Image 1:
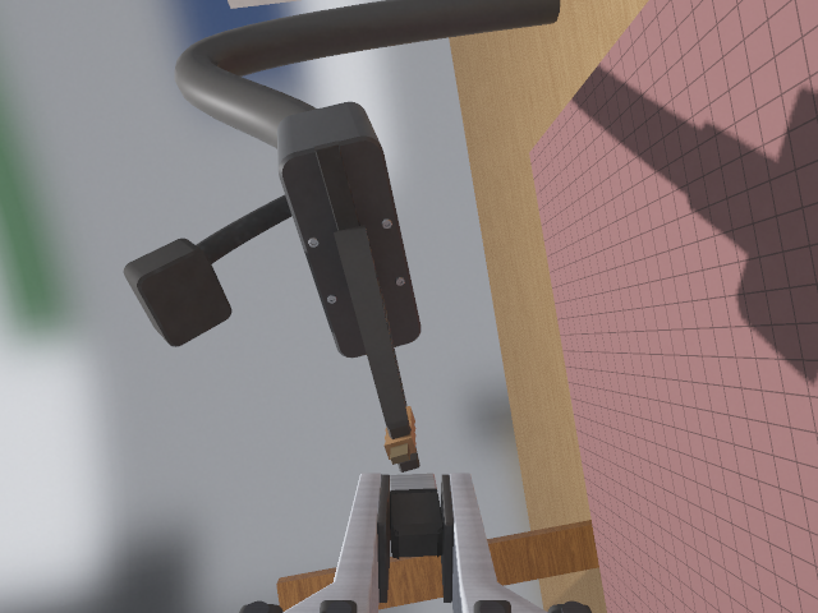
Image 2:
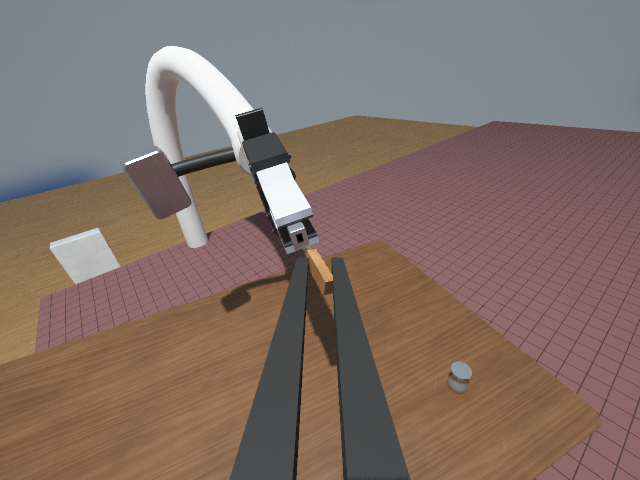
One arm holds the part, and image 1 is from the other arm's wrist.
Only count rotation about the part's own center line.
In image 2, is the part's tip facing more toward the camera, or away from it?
away
